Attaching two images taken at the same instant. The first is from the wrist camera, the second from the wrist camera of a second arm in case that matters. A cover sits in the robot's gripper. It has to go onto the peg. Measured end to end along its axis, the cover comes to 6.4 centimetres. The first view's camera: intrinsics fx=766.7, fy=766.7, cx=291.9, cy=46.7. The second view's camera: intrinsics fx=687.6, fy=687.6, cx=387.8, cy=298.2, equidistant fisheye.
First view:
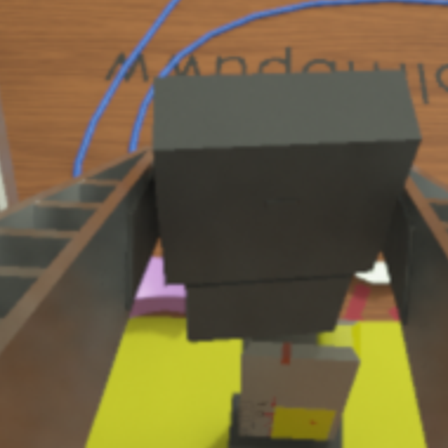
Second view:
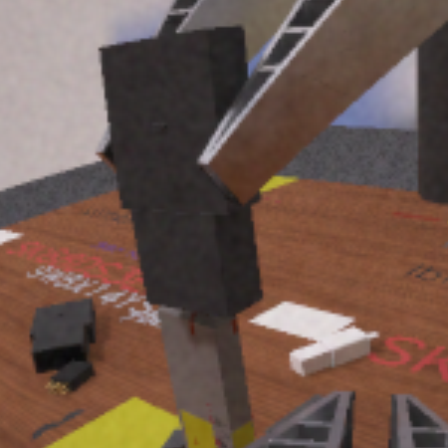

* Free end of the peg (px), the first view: (302, 333)
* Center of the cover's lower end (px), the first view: (259, 304)
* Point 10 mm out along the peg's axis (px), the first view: (306, 313)
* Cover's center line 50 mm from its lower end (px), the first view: (278, 165)
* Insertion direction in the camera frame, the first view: [-0.06, 0.67, 0.74]
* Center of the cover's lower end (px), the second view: (203, 301)
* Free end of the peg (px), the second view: (194, 306)
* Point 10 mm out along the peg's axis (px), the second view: (188, 270)
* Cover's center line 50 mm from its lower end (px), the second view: (174, 97)
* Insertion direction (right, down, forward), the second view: [0.04, 0.92, 0.39]
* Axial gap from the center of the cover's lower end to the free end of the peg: 4.6 mm
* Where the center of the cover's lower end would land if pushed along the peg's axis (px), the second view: (206, 318)
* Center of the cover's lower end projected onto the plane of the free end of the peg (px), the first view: (259, 314)
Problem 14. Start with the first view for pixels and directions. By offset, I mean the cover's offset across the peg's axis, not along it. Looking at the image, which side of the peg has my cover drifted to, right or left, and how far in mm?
Left, 9.0 mm
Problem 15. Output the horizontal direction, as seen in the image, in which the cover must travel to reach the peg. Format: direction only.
right
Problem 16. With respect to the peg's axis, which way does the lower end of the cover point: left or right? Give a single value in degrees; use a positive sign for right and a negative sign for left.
-2
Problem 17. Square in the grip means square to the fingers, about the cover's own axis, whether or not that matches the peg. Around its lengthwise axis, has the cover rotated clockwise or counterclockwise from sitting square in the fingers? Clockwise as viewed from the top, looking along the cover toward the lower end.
Counterclockwise
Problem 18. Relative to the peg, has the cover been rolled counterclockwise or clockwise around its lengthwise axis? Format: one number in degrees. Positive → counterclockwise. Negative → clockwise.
8
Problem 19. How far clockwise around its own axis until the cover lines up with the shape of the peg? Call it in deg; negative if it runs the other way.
8
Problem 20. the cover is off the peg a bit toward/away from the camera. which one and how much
away, 2.8 mm
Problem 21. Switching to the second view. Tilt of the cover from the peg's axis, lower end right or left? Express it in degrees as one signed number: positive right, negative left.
1
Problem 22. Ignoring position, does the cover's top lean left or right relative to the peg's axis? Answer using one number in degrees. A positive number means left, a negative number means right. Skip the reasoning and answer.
1
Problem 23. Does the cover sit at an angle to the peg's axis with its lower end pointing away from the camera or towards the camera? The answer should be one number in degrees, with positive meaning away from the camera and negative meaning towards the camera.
-1
